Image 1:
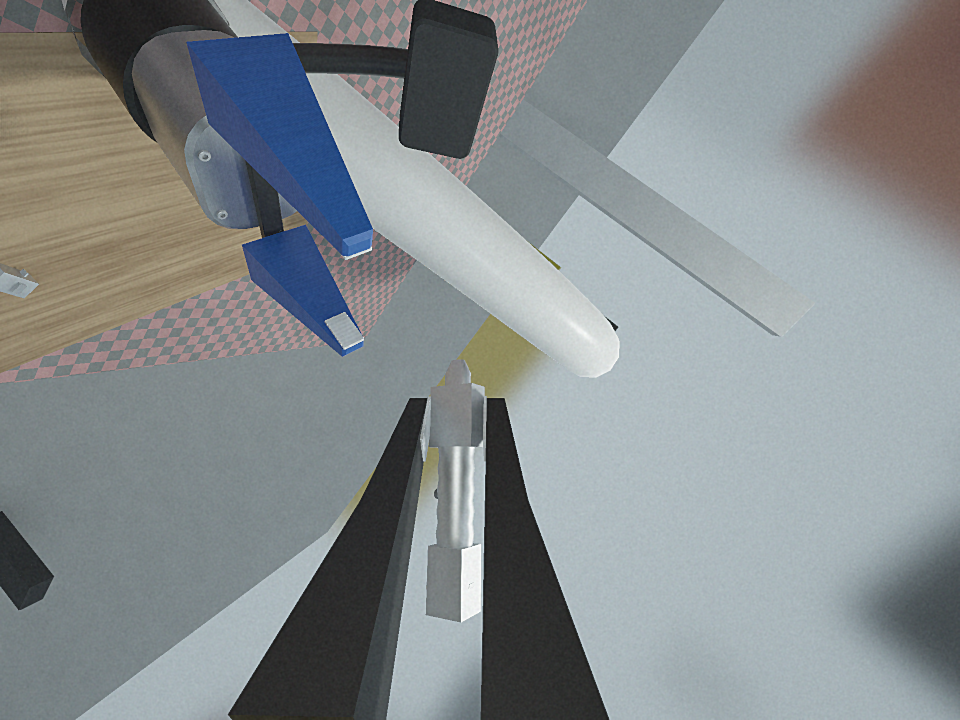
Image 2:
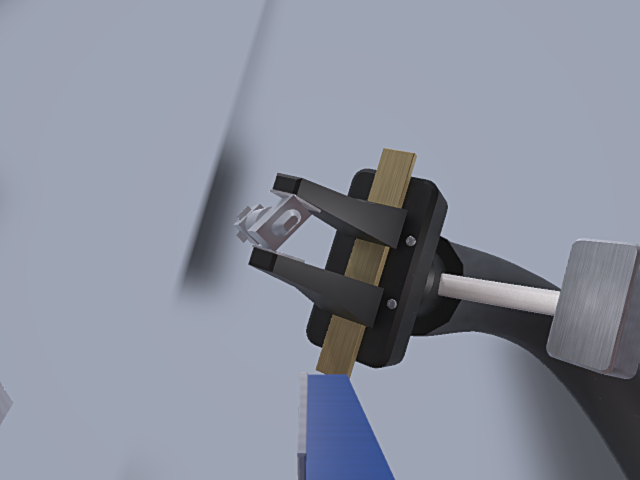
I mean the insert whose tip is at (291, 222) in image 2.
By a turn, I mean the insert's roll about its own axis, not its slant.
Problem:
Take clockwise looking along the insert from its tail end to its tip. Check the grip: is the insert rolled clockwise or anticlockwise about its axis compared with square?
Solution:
anticlockwise
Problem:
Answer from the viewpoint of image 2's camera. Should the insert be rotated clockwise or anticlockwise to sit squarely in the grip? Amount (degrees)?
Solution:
anticlockwise, 28°
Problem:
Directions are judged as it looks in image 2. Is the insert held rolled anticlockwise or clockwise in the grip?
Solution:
clockwise
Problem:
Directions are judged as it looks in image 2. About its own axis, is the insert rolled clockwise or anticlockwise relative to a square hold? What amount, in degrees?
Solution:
clockwise, 28°
